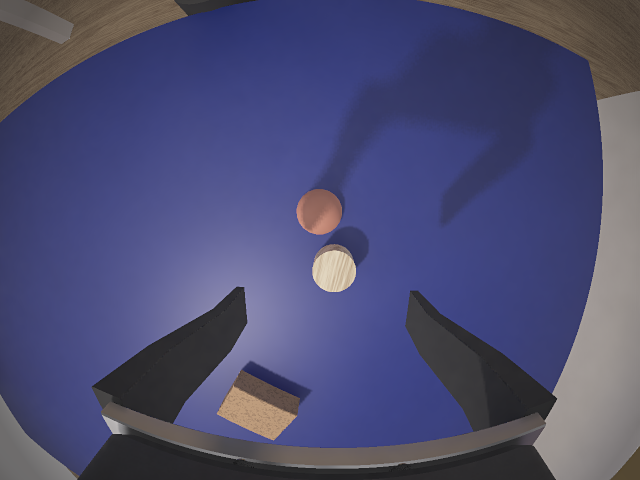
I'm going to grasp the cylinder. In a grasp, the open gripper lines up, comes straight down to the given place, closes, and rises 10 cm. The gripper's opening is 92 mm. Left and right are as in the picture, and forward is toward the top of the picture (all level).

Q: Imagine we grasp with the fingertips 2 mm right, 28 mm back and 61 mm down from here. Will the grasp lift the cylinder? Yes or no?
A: No
